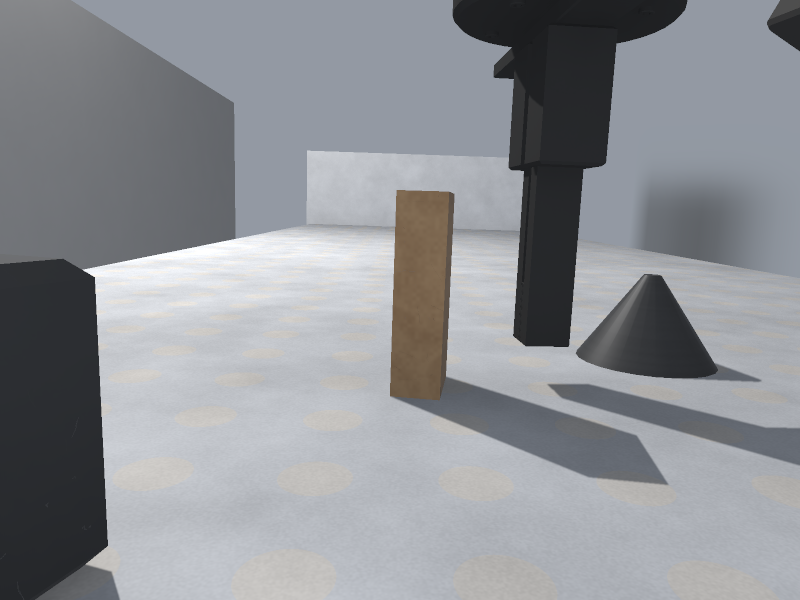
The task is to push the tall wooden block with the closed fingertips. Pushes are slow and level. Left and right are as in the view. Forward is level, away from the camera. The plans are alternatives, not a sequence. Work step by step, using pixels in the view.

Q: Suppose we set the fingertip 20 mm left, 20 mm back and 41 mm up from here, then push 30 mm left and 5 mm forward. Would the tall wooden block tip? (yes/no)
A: Center of mass: (423, 291)
Path: (501, 230) to (409, 226)
The push is 56 mm up, and the edge of the base is 9 mm past the center of mass.
Tipping takes table friction over about 0.2, and most tables have more.
Answer: yes

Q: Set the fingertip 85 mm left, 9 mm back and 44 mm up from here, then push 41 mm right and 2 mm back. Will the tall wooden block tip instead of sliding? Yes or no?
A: Center of mass: (423, 291)
Path: (304, 213) to (425, 217)
The push is 59 mm up, and the edge of the base is 8 mm past the center of mass.
Tipping takes table friction over about 0.1, and most tables have more.
Answer: Yes

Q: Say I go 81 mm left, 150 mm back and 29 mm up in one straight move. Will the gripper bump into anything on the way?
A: Path of the gripper's tip: (540, 341) to (126, 370)
Height above the table: 15 mm to 44 mm
Nothing is in the way.
Answer: No
